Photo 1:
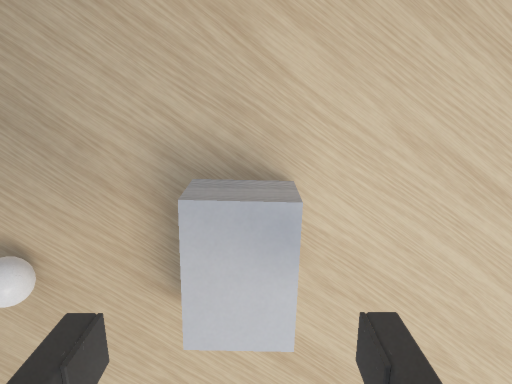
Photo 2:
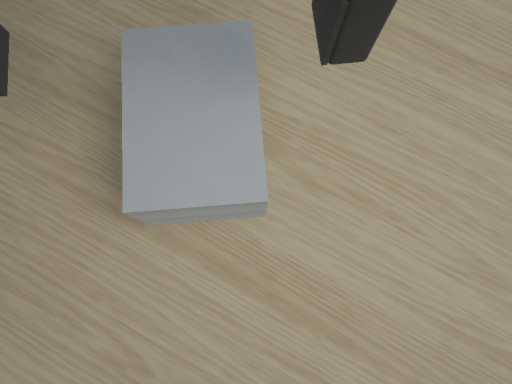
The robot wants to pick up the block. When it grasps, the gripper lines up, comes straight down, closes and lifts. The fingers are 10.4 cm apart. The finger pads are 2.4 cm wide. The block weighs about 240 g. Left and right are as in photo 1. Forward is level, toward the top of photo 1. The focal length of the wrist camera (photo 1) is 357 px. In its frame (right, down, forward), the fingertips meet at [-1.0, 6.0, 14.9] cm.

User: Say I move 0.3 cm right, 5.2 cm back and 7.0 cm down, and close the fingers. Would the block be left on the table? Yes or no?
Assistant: No

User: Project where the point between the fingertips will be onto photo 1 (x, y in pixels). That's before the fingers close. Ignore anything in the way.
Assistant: [244, 334]
